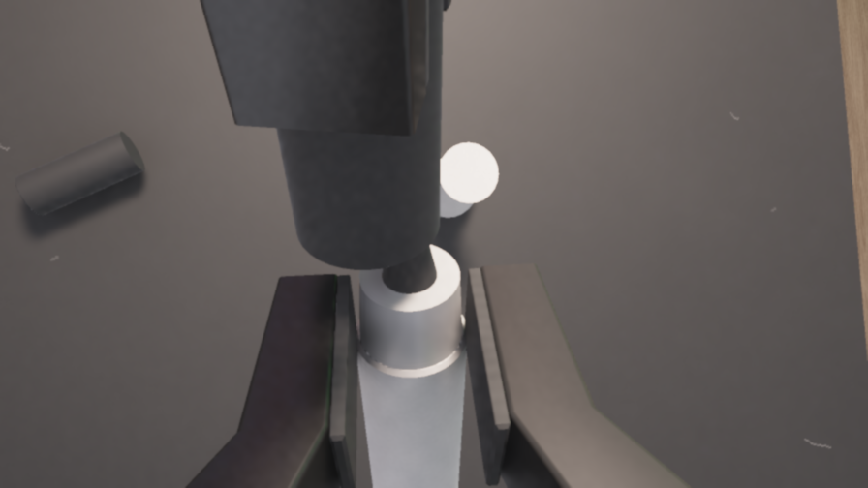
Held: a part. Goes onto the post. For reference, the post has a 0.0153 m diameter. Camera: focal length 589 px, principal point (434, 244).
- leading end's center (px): (368, 222)
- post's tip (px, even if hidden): (408, 232)
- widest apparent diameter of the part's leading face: 143 px
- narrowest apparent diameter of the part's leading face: 89 px
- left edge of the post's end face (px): (390, 233)
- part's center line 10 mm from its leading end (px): (363, 157)
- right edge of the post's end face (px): (426, 231)
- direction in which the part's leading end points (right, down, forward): [0.00, 0.75, 0.66]
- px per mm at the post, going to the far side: 4.9
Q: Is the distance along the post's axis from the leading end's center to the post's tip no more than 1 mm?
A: yes
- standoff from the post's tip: 1 mm
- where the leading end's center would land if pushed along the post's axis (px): (369, 226)
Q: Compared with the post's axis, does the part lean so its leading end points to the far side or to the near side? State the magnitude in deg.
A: far side, 0.9°
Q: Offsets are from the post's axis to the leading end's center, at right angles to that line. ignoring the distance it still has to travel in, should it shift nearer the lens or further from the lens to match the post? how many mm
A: nearer the lens, 2 mm
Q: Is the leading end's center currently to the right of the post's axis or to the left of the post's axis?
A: left
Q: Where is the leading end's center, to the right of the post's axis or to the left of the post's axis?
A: left
